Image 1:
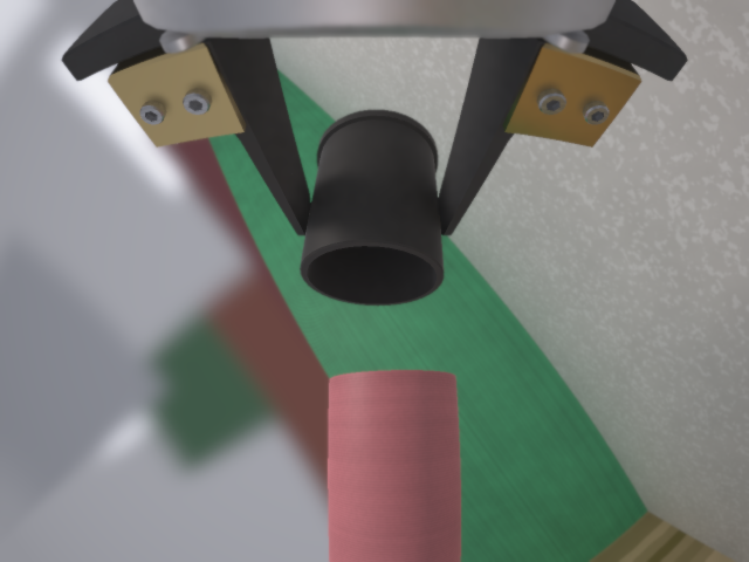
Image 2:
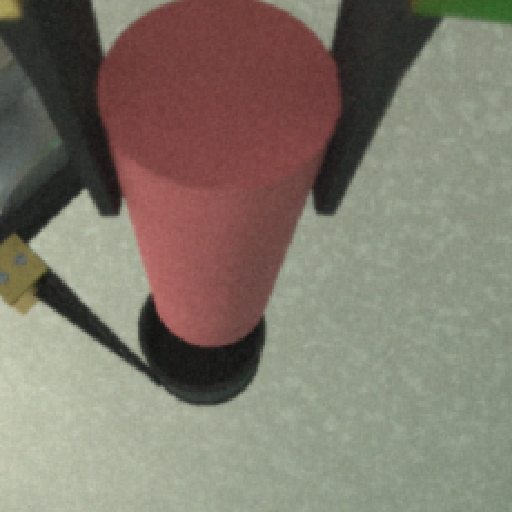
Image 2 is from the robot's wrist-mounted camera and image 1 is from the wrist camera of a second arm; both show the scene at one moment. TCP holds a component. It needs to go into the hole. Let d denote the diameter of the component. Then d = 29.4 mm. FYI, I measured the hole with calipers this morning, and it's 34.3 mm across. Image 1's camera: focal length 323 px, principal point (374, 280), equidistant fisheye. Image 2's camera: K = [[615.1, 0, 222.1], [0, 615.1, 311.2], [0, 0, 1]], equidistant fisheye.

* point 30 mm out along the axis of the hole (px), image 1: (366, 395)
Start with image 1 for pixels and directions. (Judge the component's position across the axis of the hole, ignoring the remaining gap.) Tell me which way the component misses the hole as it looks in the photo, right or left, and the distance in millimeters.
Right, 6.0 millimeters
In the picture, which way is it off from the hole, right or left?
right
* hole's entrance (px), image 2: (201, 328)
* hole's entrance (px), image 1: (371, 280)
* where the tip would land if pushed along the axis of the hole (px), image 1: (394, 278)
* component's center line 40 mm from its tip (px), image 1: (394, 546)
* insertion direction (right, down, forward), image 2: [-0.01, 0.20, 0.98]
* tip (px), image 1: (392, 381)
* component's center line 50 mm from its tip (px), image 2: (214, 211)
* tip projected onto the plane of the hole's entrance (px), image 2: (212, 311)
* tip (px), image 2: (211, 289)
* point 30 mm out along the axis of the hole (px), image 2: (198, 307)
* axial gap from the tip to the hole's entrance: 26.5 mm
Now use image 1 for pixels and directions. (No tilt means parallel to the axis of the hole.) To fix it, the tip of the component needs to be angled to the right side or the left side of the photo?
It needs to be angled to the right side.
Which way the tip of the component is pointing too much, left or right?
It points too much to the left.
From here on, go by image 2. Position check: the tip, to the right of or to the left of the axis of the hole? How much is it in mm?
right, 3.1 mm
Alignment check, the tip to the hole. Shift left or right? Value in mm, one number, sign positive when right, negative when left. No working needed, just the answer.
-3.1
